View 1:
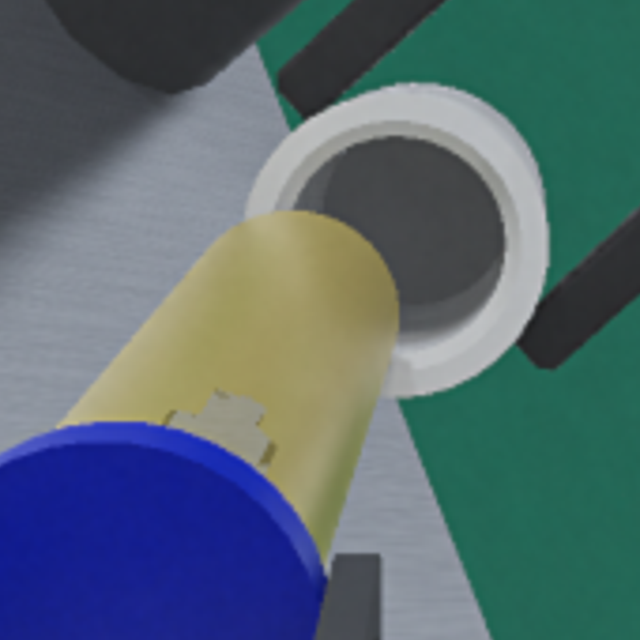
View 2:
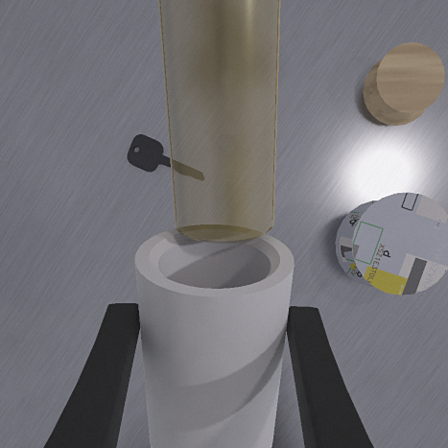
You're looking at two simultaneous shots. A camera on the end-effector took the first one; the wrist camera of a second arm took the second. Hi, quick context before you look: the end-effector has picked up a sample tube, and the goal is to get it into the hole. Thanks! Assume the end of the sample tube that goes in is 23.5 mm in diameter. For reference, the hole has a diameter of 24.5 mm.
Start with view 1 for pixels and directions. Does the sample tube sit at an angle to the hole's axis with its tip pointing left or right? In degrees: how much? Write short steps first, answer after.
Tip at (293,313)
50 mm back along its center line: (235,417)
If it were straight, that would be at (240,376)
The difference has a component of 5.9 px left
At about 11.16 px/mm, that's 5.9 / 11.16 = 0.5 mm
Its rear end leans asin(0.5 / 50) = 1° that way, so its tip points right
Answer: Right, 1°
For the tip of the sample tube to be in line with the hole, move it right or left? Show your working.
Tip at (293,313), hole at (395,246)
Gap along the axis ≈ 1.0 mm
Pushed straight in, it lands at (294,312)
Its miss has a component of 102.0 px left
Scale that way ≈ 9.07 px/mm
Offset = 102.0 / 9.07 = 11.2 mm
Answer: Right
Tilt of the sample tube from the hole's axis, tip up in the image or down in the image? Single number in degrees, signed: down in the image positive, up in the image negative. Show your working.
Tip at (293,313)
50 mm back along its center line: (235,417)
If it were straight, that would be at (240,376)
The difference has a component of 41.9 px down in the image
At about 10.94 px/mm, that's 41.9 / 10.94 = 3.8 mm
Its rear end leans asin(3.8 / 50) = 4° that way, so its tip points up in the image
Answer: -4
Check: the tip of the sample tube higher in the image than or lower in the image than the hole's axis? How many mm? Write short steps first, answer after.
Tip at (293,313), hole at (395,246)
Gap along the axis ≈ 1.0 mm
Pushed straight in, it lands at (294,312)
Its miss has a component of 65.6 px down in the image
Scale that way ≈ 8.94 px/mm
Offset = 65.6 / 8.94 = 7.3 mm
Answer: Lower, 7.3 mm
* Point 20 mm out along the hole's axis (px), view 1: (385,262)
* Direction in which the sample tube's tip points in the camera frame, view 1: [-0.08, -0.12, 0.99]
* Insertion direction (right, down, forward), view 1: [-0.09, -0.05, 0.99]
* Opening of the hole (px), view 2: (215,255)
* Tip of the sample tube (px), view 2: (224,226)
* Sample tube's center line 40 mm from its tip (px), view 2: (220,36)
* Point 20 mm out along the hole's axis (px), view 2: (216,162)
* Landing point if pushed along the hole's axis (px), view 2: (224,230)
